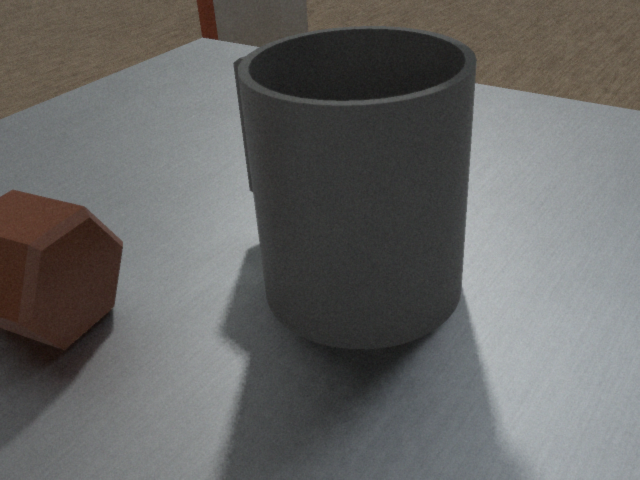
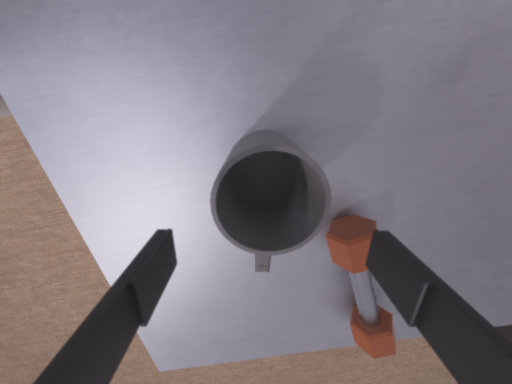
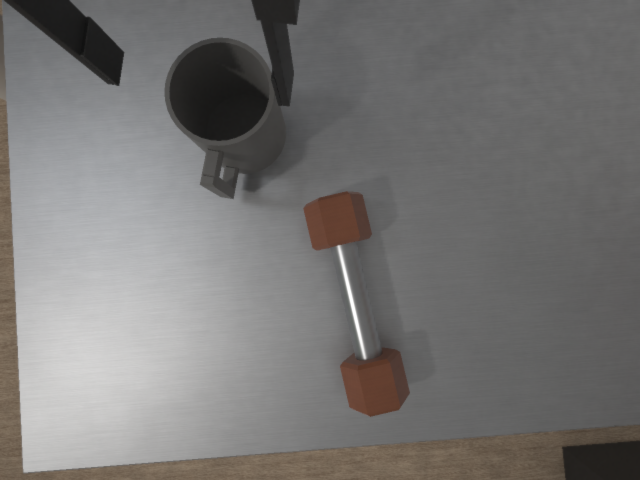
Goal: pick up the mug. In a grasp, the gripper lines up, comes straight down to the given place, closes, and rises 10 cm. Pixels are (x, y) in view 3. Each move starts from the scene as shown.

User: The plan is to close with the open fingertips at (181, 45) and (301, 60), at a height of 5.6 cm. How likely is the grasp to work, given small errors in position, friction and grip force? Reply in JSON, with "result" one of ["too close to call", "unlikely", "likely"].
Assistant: {"result": "unlikely"}

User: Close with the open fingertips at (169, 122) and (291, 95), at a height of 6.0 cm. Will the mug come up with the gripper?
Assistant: Yes.

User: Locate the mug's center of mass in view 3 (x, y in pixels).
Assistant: (234, 125)
